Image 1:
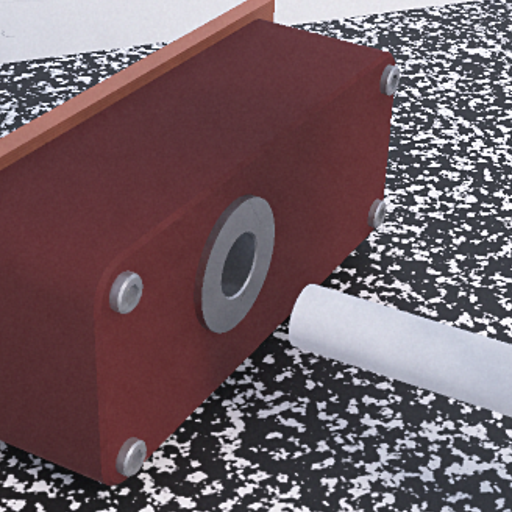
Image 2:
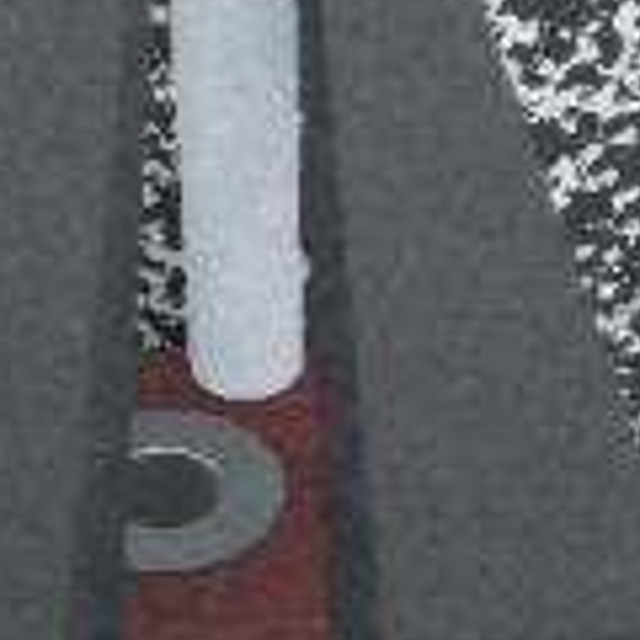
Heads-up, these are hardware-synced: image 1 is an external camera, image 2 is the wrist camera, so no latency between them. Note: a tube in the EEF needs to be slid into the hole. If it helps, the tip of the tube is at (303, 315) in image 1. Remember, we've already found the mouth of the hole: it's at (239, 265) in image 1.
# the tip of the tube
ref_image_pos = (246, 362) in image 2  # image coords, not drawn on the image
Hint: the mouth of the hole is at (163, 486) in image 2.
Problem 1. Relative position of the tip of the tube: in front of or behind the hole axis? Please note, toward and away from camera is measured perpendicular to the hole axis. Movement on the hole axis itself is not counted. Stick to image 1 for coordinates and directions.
in front
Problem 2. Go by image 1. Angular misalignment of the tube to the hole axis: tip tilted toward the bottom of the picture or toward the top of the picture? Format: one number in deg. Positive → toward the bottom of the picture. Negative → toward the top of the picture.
1.3
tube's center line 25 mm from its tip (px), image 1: (453, 362)
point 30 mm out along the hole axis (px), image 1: (404, 320)
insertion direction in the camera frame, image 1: [-0.90, -0.29, 0.33]
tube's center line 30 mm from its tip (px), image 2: (235, 85)
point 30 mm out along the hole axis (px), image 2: (152, 237)
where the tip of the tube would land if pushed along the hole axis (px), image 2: (248, 492)
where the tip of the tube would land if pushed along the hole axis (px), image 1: (213, 284)
